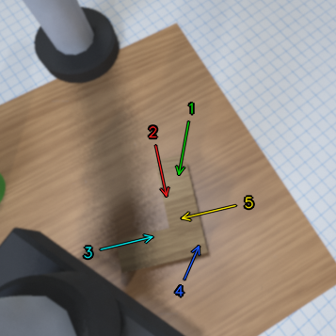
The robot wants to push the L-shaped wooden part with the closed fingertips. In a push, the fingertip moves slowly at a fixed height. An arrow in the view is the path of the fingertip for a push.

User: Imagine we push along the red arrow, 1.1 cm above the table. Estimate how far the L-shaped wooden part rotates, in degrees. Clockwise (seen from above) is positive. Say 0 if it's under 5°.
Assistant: 0
